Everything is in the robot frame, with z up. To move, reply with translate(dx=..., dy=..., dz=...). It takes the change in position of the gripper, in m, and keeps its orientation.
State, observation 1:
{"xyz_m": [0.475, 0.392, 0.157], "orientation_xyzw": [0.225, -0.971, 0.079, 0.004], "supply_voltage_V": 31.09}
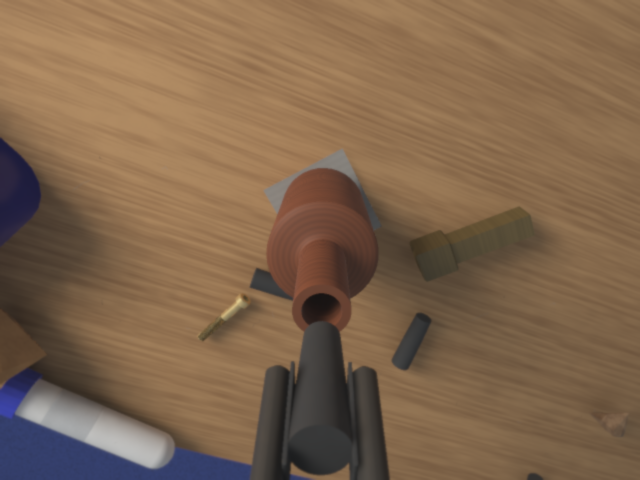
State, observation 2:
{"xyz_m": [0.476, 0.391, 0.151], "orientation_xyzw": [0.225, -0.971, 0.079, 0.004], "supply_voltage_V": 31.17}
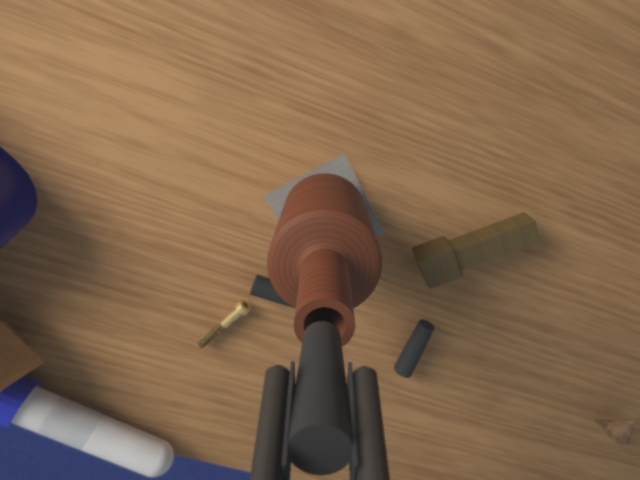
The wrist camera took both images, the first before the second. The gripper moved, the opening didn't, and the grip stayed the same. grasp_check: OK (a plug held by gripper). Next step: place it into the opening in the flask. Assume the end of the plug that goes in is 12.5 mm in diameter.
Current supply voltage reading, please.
31.17 V

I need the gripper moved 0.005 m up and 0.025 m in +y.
translate(dx=0.000, dy=0.025, dz=0.005)

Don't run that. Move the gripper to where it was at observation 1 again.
translate(dx=-0.001, dy=0.001, dz=0.006)
